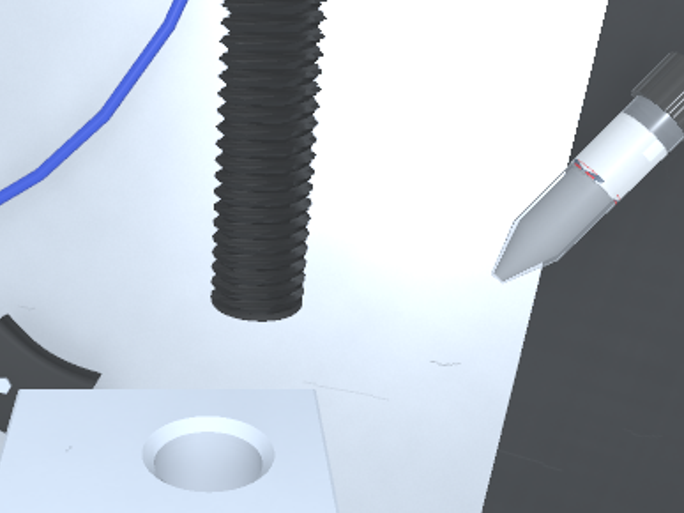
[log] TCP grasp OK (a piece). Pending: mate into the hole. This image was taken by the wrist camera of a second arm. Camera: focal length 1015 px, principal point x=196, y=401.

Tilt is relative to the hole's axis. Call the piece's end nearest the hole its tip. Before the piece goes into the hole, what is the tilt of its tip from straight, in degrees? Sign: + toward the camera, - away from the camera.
+4°

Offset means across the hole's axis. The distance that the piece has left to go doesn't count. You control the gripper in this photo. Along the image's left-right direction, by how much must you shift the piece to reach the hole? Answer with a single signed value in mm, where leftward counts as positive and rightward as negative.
+4.7 mm

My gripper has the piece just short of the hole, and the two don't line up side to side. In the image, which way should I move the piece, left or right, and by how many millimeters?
Left, 4.7 mm

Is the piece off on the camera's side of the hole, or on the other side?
the other side
